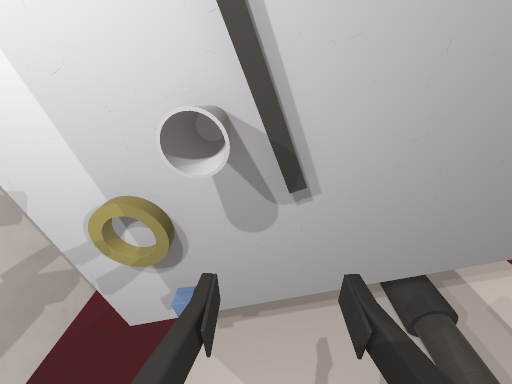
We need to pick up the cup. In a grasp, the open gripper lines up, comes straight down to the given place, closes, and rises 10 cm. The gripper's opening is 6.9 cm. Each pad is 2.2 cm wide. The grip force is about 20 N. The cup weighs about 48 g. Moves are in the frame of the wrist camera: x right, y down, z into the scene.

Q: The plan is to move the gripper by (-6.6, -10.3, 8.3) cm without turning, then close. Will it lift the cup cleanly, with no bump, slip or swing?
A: Yes.

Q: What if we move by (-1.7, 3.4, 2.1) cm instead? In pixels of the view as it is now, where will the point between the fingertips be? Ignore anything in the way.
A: (249, 325)

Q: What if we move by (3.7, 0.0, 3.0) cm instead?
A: (327, 268)

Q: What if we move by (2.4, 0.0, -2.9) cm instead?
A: (341, 315)

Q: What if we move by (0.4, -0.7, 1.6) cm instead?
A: (282, 265)
